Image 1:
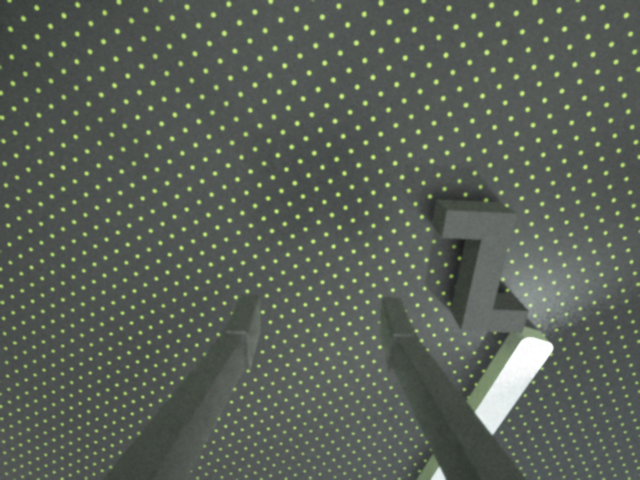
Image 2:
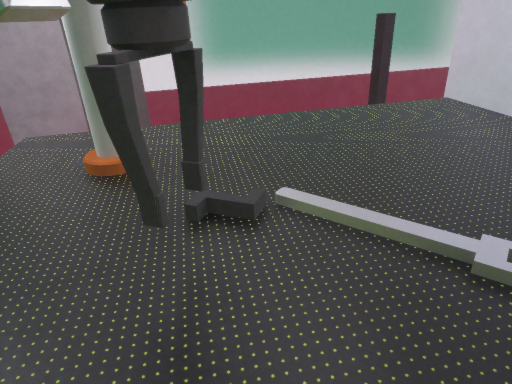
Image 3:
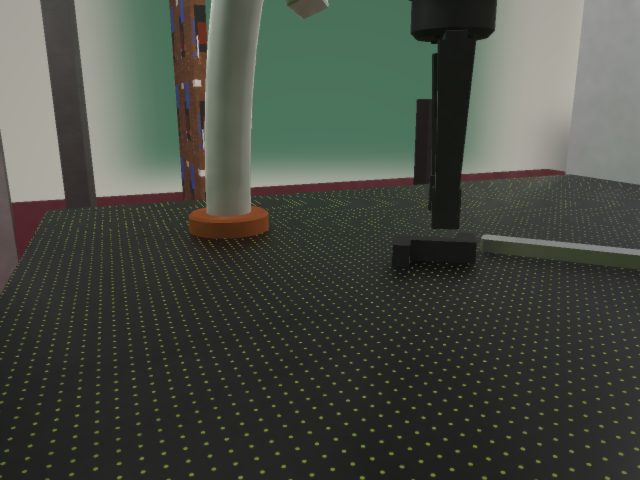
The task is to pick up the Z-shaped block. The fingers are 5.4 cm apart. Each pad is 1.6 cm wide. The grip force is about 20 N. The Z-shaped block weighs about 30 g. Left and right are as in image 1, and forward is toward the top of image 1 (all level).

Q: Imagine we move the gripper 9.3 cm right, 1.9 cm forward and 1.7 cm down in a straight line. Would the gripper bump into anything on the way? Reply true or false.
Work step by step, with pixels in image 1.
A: Path of the gripper's tip: (320, 313) to (516, 258)
Height above the table: 5.8 cm to 4.1 cm
Nothing is in the way.
Answer: false
